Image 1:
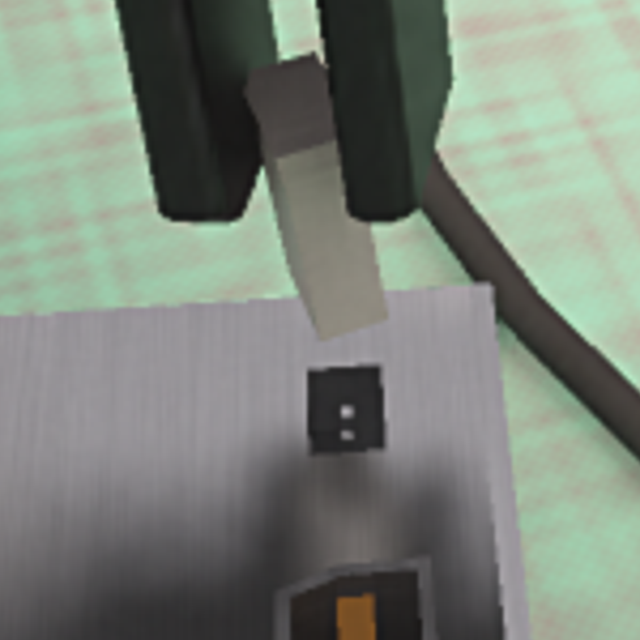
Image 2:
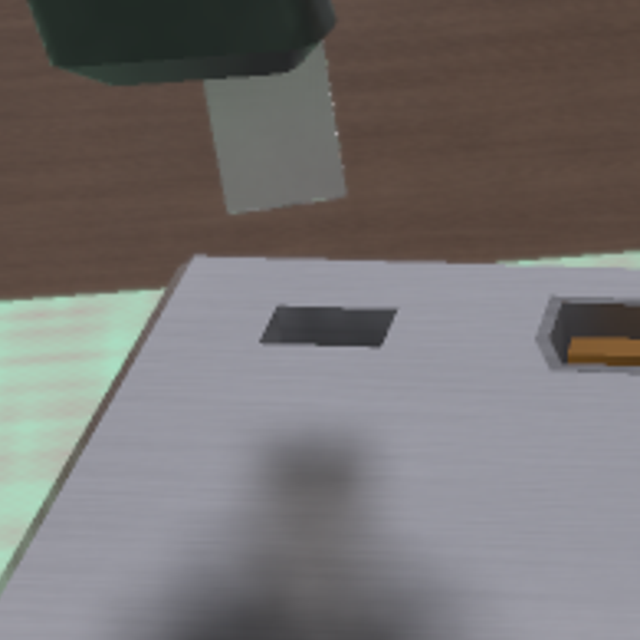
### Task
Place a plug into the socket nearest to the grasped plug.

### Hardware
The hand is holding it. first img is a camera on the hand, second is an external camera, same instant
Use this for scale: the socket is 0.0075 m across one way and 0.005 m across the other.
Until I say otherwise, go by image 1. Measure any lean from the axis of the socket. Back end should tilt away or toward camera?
toward

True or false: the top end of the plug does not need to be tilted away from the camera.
True

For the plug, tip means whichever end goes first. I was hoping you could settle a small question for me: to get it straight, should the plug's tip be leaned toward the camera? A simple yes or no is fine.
No

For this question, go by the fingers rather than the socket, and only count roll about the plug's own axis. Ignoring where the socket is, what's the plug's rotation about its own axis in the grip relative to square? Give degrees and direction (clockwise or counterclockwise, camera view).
27° counterclockwise

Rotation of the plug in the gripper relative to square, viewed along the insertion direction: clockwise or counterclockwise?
Counterclockwise

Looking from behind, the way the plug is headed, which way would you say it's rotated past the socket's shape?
Counterclockwise.

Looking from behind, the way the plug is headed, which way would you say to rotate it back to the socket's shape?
Clockwise.

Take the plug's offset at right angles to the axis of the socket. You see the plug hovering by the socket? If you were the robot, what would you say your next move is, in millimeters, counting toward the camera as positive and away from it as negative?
+1.8 mm

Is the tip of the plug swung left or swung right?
It's swung right.

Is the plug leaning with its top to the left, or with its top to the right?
Top to the left

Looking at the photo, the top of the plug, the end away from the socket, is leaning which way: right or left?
left
